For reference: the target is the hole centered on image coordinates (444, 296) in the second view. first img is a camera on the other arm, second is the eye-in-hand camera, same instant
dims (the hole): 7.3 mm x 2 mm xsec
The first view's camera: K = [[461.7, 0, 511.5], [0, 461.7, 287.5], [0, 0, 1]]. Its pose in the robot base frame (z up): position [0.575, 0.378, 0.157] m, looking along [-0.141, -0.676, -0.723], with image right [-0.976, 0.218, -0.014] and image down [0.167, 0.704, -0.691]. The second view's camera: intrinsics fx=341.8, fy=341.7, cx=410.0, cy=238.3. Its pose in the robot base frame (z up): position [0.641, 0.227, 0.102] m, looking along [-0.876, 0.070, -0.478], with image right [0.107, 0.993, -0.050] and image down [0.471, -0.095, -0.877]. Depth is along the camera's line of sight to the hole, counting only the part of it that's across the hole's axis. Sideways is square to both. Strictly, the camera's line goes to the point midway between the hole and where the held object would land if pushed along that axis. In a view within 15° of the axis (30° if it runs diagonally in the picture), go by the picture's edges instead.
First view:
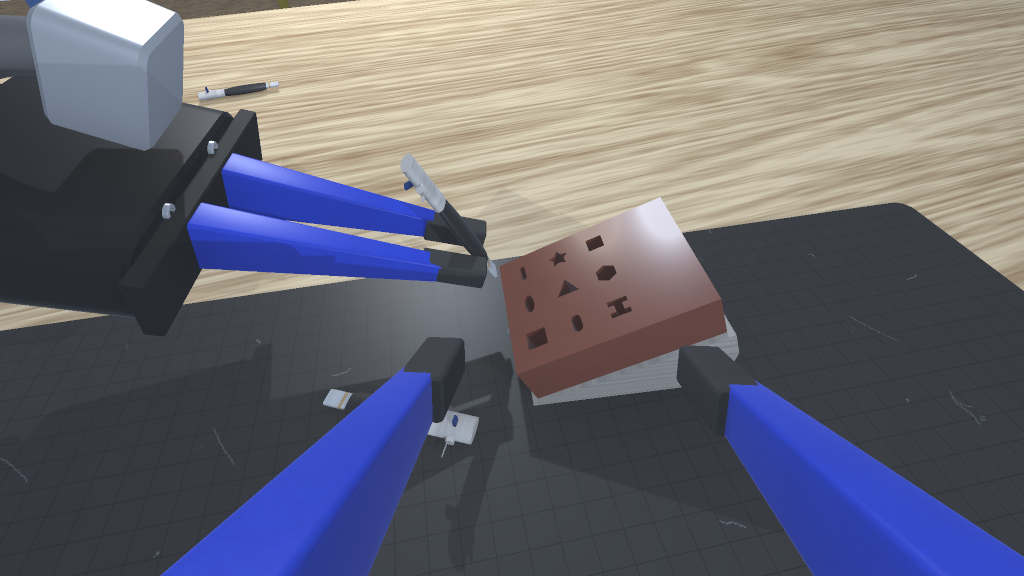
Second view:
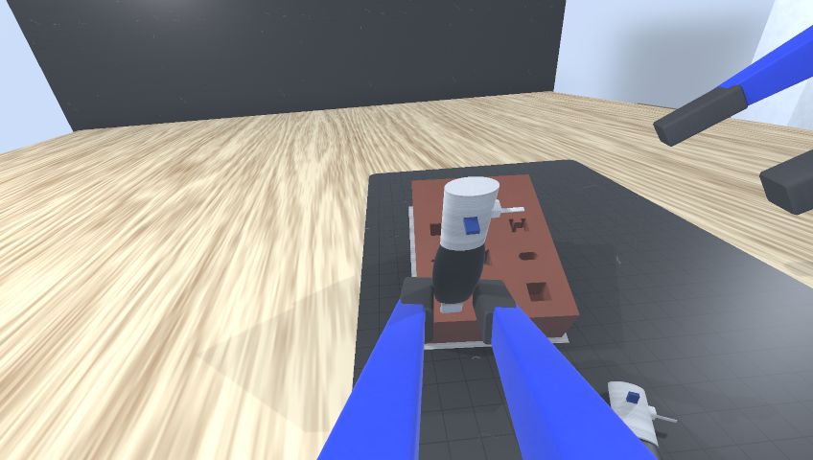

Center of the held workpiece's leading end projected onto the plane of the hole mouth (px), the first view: [503, 283]
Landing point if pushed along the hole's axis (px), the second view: [449, 320]

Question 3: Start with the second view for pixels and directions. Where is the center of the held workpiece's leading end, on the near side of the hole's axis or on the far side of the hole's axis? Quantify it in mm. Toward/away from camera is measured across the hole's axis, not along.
9.0 mm to the near side

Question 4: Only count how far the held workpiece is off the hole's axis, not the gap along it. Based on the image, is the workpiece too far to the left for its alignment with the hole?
No

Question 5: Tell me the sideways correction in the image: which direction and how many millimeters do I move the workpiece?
Left, 2.5 mm

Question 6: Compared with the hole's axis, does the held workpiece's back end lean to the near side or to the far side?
Near side

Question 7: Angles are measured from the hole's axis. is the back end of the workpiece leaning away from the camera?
no
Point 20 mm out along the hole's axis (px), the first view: [502, 241]
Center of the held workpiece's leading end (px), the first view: [494, 271]
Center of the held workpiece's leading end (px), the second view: [450, 310]
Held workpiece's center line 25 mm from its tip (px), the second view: [457, 273]

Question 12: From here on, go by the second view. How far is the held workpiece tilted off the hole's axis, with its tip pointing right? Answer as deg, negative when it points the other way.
-1
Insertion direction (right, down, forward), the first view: [0.42, 0.59, 0.69]
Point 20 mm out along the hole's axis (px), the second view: [447, 266]
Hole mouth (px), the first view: [523, 273]
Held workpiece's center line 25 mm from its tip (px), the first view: [462, 231]

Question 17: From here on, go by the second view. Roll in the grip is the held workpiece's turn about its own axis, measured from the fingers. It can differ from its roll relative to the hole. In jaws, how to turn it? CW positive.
+8°

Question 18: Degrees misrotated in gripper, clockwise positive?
-8°

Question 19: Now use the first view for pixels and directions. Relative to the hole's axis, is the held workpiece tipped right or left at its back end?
Left
